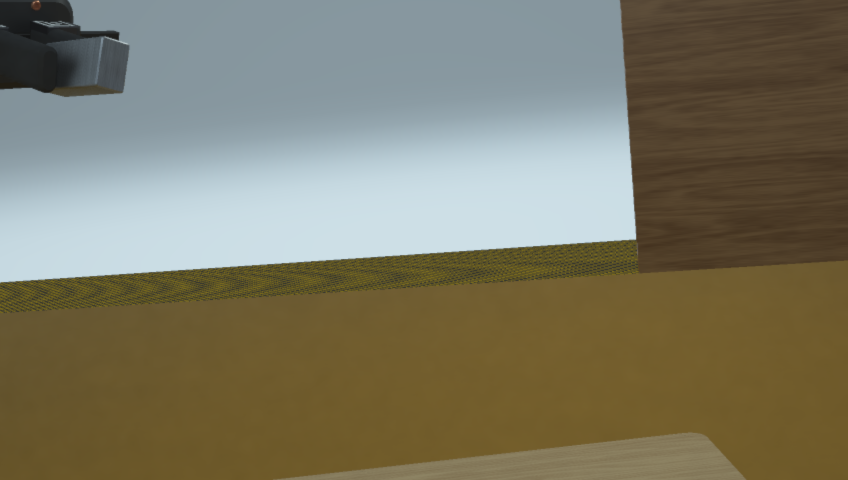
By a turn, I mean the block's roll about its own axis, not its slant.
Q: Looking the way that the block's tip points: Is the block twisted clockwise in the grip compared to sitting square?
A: No
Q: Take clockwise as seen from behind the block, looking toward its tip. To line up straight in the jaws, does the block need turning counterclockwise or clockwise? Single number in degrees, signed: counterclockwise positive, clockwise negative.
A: -16.3
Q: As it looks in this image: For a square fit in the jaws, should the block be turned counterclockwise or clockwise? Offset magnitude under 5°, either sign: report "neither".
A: Counterclockwise
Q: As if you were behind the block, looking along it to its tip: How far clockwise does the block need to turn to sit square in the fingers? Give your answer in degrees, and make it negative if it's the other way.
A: 16.3
